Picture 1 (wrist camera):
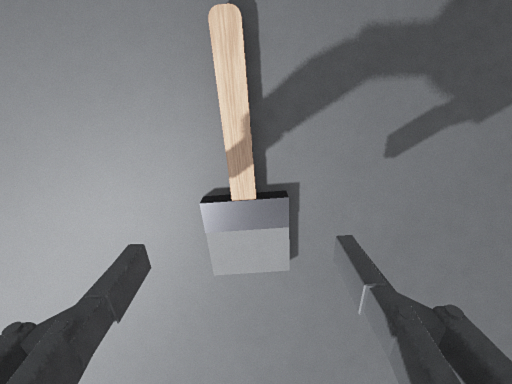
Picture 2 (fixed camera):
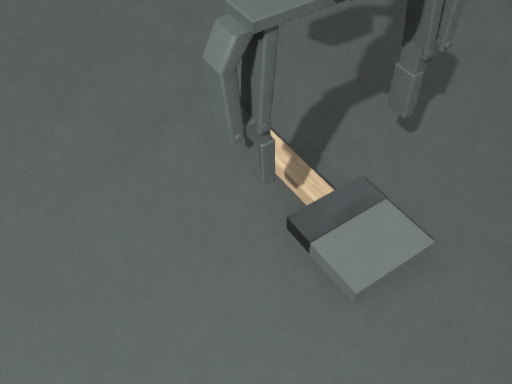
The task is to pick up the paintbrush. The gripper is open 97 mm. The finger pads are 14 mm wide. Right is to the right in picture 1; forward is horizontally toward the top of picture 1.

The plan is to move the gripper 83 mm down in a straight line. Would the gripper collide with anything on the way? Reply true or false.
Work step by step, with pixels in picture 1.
Path of the gripper's tip: (241, 252) to (245, 189)
Height above the table: 67 mm to -15 mm
After 68 mm, a finger hits the table at (317, 186).
Answer: true
